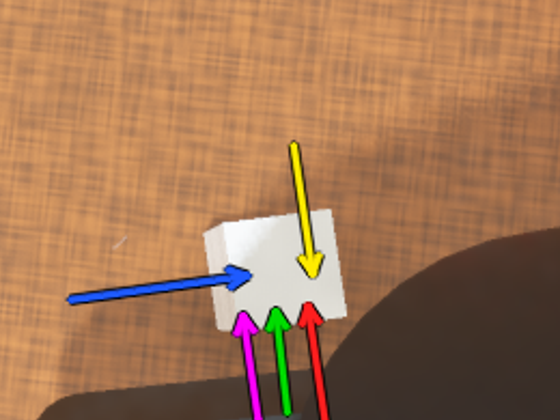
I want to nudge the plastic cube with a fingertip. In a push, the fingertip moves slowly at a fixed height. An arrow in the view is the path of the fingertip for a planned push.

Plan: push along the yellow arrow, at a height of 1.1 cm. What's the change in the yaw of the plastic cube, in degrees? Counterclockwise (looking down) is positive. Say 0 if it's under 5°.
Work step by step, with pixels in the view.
The push goes from [293, 145] to [312, 273].
In the view, it goes mostly down.
The center of mass is at [271, 272].
The push's line passes right of the center of mass.
Pushing down, right of the center of mass, turns it clockwise.
Answer: -35
